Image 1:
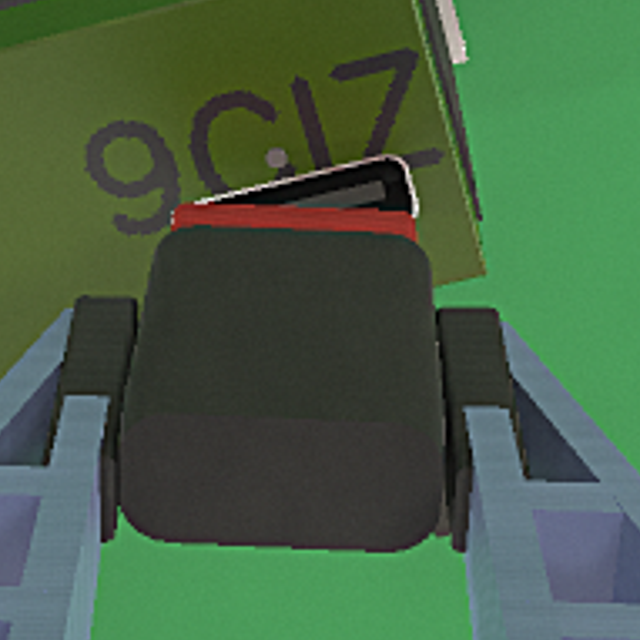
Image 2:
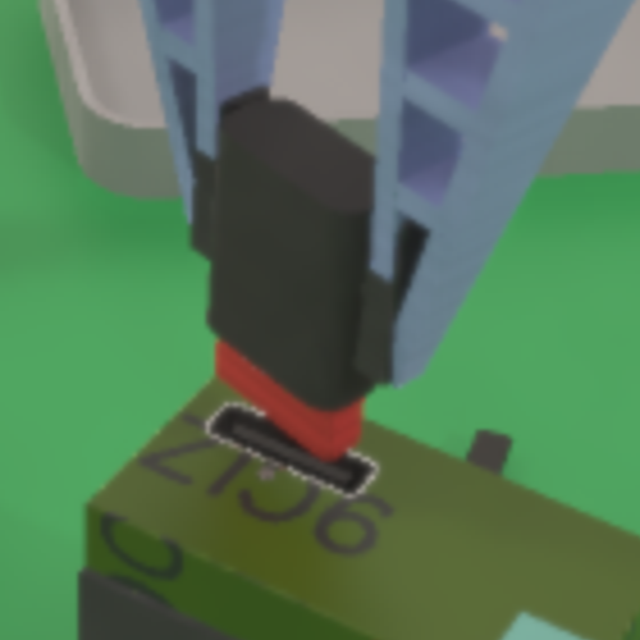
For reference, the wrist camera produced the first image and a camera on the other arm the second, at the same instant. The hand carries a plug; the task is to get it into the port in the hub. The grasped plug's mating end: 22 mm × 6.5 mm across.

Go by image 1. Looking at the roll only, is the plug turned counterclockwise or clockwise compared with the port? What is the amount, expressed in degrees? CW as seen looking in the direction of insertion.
Clockwise, 17 degrees
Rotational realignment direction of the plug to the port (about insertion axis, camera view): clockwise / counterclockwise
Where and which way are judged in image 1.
counterclockwise
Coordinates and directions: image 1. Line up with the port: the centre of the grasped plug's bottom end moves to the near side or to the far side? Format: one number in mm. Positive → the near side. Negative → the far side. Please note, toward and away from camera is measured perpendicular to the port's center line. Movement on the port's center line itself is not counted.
-1.9
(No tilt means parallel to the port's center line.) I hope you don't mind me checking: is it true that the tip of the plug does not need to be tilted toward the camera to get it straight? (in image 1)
No
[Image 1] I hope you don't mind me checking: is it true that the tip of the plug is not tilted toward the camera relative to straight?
Yes
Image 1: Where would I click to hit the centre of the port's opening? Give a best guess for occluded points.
[294, 214]
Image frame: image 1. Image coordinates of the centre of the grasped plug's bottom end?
[293, 237]
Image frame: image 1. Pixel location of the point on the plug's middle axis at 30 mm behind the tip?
[283, 412]
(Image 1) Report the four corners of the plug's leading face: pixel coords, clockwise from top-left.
[173, 200], [416, 210], [412, 274], [173, 264]
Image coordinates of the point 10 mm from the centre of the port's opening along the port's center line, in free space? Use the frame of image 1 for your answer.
[294, 265]
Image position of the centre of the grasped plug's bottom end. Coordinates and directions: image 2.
[285, 406]
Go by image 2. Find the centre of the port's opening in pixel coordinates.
[290, 448]
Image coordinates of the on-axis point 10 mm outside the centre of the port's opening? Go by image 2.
[296, 390]
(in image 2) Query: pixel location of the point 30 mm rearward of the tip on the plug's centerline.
[304, 220]
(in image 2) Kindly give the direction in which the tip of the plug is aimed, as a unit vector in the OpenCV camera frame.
[-0.09, 0.72, 0.69]
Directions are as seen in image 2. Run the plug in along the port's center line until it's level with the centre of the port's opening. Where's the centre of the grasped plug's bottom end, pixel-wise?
[280, 455]
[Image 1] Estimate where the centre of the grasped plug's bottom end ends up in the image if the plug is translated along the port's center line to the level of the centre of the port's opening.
[293, 196]
